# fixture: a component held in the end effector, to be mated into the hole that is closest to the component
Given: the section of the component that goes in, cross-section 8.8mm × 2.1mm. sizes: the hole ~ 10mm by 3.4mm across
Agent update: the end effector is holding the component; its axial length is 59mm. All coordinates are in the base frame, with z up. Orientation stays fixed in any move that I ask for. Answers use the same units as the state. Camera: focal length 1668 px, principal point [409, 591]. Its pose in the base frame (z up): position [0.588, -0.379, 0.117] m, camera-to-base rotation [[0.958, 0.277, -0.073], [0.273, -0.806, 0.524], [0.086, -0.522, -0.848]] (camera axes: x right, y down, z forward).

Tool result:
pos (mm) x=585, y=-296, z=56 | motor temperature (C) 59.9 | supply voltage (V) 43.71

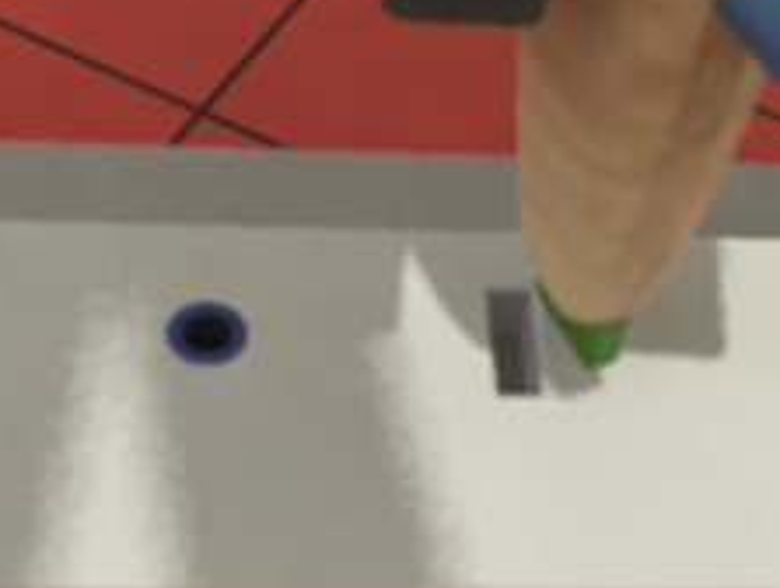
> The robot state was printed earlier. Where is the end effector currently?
x=585, y=-296, z=56
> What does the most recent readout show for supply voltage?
43.71 V
